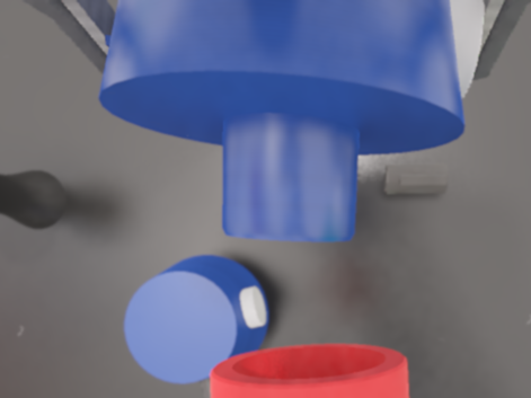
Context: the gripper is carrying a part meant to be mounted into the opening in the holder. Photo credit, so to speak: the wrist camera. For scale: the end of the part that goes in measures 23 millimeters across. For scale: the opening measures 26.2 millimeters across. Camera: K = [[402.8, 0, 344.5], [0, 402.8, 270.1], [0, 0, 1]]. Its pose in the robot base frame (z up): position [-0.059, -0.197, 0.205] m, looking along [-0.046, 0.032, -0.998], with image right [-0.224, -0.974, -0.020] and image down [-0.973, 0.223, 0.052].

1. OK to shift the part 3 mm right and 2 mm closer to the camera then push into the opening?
Not yet. Tilt the part's back end 4.2° left and 9.3° farther from the camera, pivoting on its tip. Then make that move, and slide it straight in.
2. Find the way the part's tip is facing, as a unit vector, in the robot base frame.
[-0.96, 0.27, -0.08]
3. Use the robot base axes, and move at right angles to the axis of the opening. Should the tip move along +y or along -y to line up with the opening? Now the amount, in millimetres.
-y, 3 mm
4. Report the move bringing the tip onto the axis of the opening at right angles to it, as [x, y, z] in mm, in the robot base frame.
[-0.5, -3.0, 1.4]
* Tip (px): (289, 236)
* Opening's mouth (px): (310, 359)
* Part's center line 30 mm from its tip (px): (294, 57)
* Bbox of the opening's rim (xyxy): [233, 346, 386, 379]
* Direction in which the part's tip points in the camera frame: [-0.05, 0.99, 0.14]
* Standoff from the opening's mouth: 22 mm
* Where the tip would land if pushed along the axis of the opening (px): (294, 358)
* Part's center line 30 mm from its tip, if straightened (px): (282, 69)
